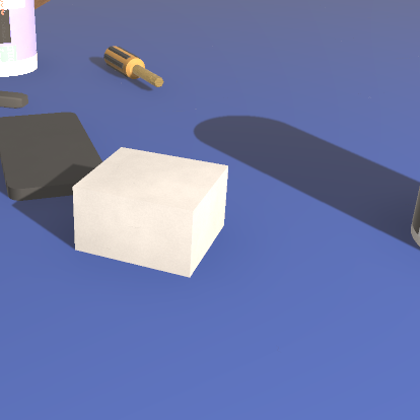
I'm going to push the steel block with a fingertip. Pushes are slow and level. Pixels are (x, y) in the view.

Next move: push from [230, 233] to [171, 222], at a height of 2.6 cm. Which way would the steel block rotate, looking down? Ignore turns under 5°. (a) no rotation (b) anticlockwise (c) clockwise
c

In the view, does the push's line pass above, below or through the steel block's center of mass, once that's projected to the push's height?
Below it

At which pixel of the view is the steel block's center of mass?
[152, 207]

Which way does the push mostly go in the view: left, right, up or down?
left
